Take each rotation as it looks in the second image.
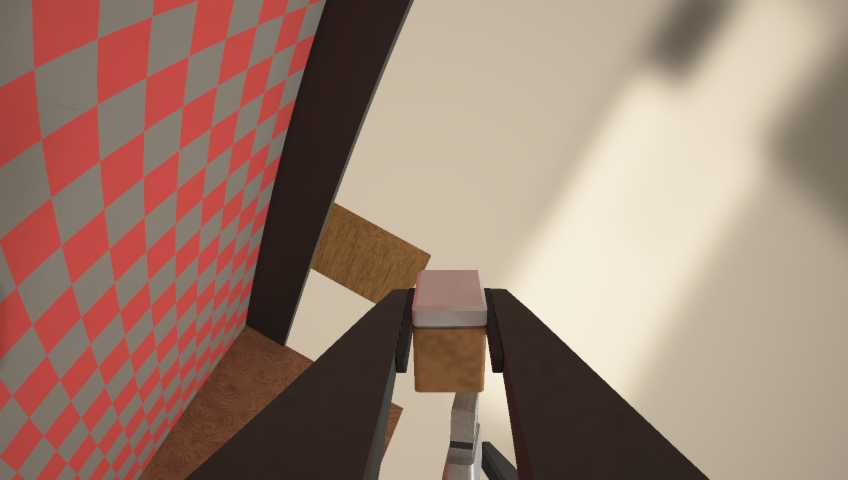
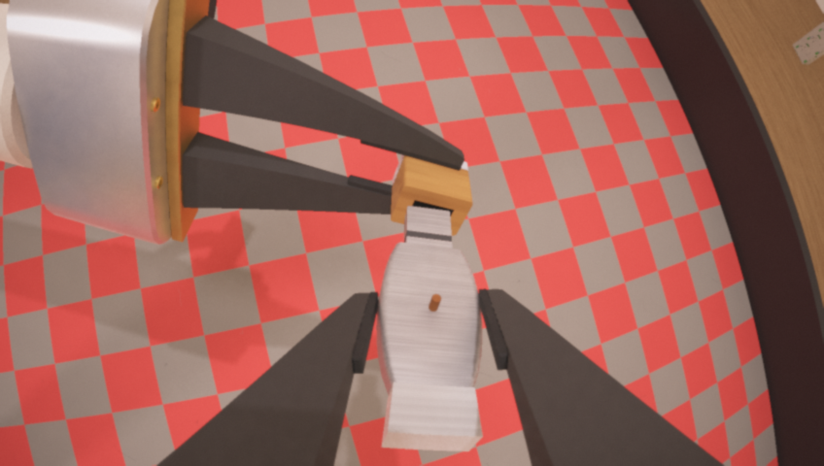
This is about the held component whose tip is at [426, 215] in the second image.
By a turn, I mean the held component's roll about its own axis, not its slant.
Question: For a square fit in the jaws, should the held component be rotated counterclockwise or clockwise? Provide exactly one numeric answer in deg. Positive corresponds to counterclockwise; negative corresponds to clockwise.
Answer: +12
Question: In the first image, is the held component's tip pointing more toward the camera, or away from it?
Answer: Toward
